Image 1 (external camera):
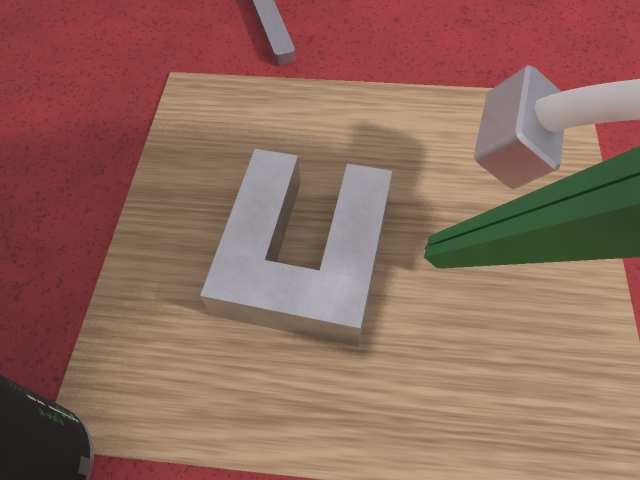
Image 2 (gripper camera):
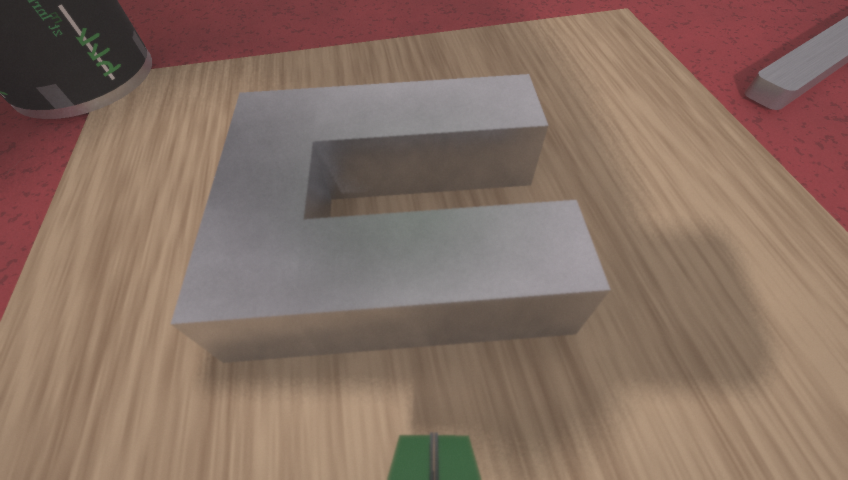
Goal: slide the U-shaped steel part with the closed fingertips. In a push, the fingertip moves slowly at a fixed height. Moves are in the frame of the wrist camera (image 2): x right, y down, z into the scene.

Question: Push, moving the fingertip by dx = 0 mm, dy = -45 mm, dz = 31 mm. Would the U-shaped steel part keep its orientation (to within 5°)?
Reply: No.
